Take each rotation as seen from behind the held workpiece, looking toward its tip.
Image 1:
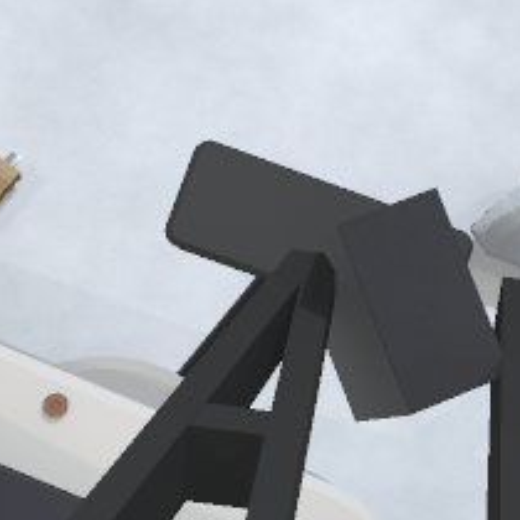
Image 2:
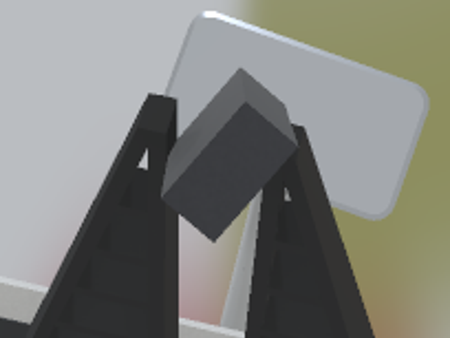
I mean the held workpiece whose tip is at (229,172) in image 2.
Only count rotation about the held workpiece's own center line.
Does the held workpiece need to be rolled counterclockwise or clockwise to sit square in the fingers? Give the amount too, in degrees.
Clockwise, 29°
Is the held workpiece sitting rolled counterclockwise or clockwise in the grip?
Counterclockwise
